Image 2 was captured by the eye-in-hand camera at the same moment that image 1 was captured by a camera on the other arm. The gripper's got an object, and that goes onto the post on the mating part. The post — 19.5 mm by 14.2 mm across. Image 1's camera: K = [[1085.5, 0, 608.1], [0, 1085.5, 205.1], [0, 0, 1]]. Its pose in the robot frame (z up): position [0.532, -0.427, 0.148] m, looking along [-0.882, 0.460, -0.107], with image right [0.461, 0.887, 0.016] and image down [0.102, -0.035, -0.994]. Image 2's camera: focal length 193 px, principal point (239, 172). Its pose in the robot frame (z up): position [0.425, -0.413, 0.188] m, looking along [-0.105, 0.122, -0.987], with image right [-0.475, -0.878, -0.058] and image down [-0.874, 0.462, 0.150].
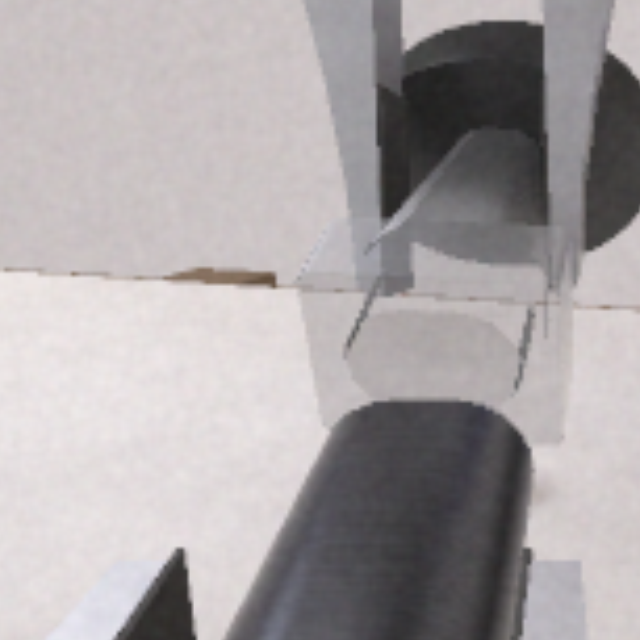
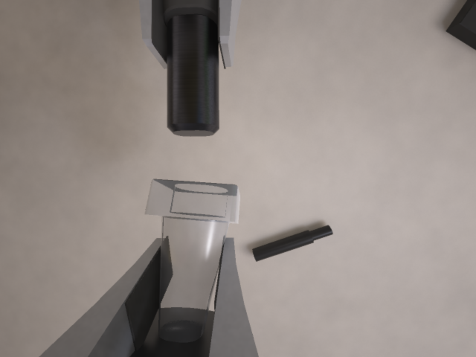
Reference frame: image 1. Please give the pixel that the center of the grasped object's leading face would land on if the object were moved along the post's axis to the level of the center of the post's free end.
(398, 458)
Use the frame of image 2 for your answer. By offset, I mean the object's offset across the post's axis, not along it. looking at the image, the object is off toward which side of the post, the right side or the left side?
the right side
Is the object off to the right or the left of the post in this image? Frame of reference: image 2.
The right
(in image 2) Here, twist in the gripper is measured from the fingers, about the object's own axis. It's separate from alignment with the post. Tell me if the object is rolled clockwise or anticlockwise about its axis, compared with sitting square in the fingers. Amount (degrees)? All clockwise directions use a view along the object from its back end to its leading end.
2° anticlockwise
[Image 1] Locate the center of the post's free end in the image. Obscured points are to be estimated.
(430, 459)
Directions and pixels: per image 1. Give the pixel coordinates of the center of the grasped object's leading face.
(433, 364)
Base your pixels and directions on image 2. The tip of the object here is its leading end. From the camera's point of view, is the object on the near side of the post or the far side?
The near side.
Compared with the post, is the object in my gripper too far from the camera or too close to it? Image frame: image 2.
It's too close to the camera.
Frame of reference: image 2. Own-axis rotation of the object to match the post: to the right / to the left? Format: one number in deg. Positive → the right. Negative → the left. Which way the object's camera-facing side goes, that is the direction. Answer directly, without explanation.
+1
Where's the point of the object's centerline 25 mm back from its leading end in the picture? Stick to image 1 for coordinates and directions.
(474, 242)
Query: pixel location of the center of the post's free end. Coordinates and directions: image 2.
(193, 133)
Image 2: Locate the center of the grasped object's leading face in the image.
(201, 188)
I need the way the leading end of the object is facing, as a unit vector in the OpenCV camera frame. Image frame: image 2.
[0.08, -0.96, 0.28]
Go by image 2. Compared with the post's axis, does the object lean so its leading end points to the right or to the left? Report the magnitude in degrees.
8° right
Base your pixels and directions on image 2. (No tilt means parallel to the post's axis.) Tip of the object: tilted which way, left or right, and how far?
8° to the right
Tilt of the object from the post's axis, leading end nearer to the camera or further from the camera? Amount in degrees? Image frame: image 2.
13° further
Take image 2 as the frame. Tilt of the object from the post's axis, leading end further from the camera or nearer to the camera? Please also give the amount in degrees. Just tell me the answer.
13° further
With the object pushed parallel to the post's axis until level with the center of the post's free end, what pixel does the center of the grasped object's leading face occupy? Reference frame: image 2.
(201, 133)
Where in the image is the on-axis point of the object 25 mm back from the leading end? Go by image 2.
(191, 260)
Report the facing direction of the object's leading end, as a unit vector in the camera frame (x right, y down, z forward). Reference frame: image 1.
[-0.08, 0.51, -0.85]
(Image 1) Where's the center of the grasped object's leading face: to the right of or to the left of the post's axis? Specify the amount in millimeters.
2.8 mm left
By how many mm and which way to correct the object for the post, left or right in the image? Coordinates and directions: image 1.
2.8 mm right
